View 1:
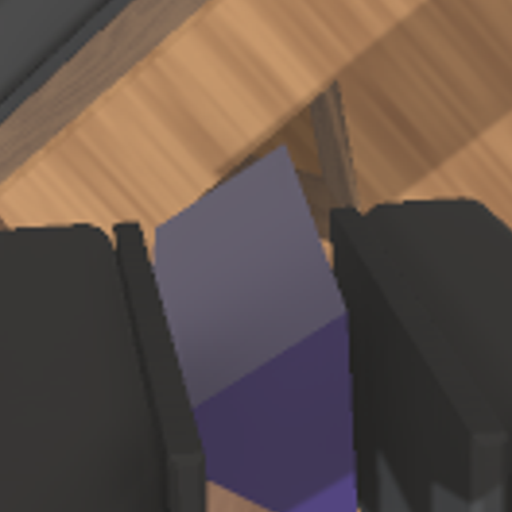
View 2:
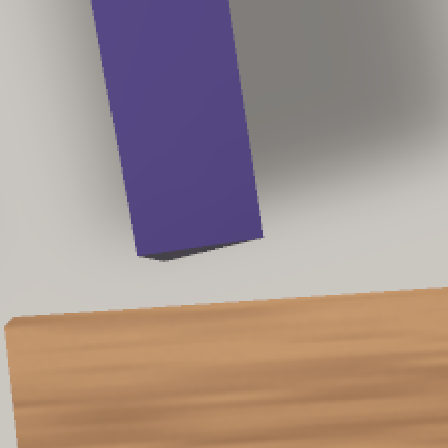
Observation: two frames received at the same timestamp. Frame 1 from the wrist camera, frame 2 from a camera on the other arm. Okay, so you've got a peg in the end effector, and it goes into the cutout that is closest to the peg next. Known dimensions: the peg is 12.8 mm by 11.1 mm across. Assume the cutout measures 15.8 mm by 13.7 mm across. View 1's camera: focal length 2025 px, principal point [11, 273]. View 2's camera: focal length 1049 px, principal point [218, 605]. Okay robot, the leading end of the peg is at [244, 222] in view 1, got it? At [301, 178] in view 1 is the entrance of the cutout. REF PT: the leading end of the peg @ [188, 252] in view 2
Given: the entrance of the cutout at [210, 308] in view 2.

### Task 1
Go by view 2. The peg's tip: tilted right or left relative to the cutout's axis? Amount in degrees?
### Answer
6° right
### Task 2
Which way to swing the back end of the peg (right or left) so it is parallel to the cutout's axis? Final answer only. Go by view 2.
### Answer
right
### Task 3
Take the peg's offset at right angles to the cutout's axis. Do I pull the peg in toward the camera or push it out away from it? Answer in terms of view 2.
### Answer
Push it out away from the camera, 5.6 mm.
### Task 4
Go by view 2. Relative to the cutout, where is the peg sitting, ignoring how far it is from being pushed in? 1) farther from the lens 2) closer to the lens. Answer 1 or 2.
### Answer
2
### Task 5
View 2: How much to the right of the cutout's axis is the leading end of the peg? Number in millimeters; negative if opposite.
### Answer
-1.8
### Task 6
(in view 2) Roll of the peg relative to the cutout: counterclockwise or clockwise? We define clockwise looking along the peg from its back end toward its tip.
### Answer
clockwise
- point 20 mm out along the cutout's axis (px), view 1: [332, 235]
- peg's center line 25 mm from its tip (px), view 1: [253, 278]
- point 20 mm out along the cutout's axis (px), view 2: [196, 96]
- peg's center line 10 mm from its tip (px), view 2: [170, 141]
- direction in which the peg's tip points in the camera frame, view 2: [0.17, 0.95, 0.25]
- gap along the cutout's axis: 5.2 mm
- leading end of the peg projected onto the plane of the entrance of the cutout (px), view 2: [192, 308]
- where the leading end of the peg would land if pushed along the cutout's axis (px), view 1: [238, 207]
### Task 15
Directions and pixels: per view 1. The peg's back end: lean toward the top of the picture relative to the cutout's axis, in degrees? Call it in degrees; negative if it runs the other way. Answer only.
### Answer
4
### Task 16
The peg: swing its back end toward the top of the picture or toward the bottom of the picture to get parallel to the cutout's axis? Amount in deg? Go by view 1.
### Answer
4° down
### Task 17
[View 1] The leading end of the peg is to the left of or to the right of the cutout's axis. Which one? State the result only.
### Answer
left
